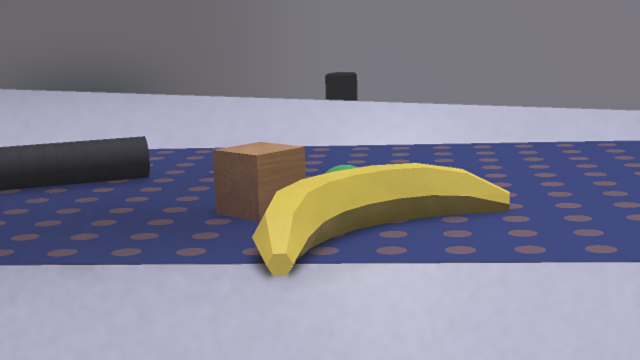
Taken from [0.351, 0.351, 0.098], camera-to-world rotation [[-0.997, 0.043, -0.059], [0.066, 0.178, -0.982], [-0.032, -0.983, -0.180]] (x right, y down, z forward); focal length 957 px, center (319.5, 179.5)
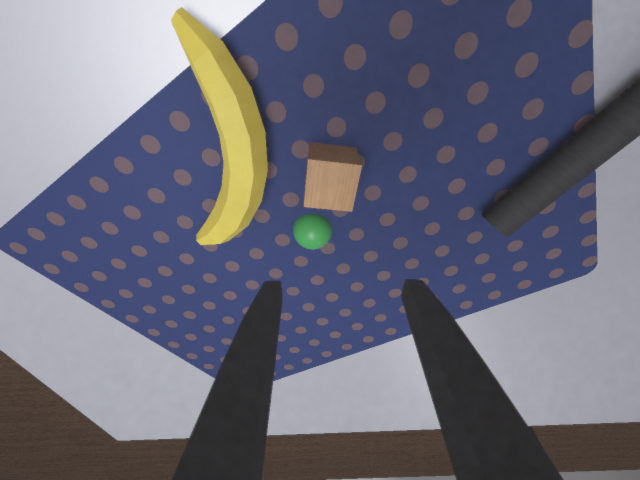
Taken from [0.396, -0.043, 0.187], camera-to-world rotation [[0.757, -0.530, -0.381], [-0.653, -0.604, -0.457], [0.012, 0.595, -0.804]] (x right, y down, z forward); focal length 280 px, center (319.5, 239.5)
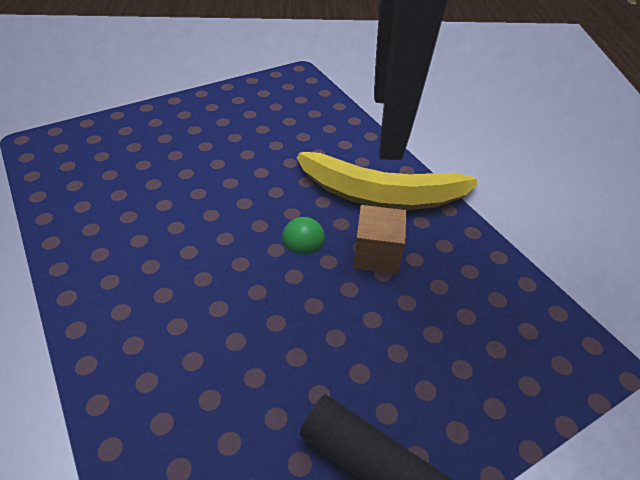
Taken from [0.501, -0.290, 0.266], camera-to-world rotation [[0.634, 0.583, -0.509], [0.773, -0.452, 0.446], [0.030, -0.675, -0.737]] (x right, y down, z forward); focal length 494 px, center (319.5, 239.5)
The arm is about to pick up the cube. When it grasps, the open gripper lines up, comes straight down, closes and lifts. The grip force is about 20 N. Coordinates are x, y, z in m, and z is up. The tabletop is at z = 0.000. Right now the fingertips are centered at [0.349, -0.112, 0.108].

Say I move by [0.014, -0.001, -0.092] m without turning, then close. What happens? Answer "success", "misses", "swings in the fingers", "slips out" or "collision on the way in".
collision on the way in

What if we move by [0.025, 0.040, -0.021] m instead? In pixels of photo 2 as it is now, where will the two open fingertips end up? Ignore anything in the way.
[257, 157] and [390, 156]

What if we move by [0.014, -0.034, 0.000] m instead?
[360, 313] and [471, 312]

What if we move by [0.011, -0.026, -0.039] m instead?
[337, 250] and [426, 250]

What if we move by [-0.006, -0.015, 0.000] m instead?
[296, 312] and [408, 311]

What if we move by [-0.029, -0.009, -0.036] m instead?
[263, 273] and [350, 272]

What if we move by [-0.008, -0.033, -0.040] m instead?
[318, 273] and [402, 272]

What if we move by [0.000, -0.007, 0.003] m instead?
[293, 303] and [414, 302]

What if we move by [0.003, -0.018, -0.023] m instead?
[316, 269] and [415, 268]
